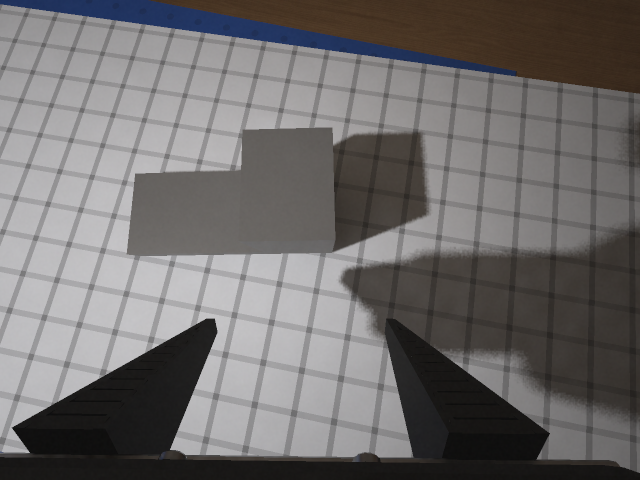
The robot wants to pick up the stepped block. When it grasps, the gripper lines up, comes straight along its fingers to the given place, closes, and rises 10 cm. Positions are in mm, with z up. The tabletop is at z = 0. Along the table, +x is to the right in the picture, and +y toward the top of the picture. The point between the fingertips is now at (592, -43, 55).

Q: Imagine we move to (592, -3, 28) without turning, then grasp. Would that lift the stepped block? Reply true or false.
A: true

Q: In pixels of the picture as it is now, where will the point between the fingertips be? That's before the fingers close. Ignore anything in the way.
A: (305, 237)

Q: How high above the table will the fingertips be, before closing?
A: 28 mm

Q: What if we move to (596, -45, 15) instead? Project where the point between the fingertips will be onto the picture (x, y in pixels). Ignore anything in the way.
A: (315, 314)

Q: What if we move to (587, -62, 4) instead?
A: (300, 341)

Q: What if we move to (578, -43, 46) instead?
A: (269, 321)

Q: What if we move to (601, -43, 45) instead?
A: (323, 321)

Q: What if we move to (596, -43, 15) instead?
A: (313, 311)

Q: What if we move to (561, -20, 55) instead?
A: (225, 266)
